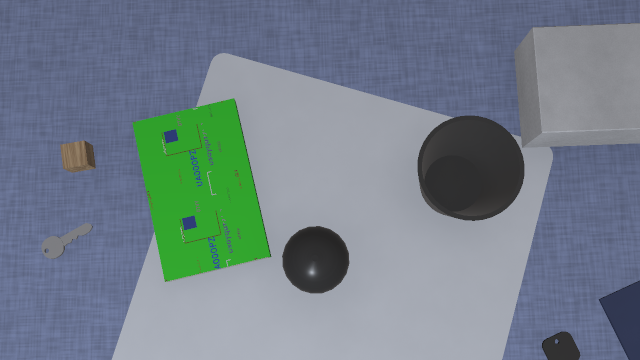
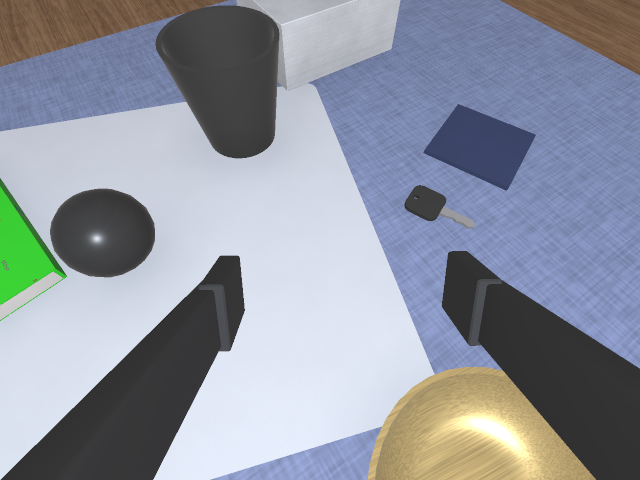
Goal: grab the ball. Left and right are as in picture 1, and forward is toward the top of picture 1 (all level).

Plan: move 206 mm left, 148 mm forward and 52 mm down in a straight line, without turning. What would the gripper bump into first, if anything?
Nothing
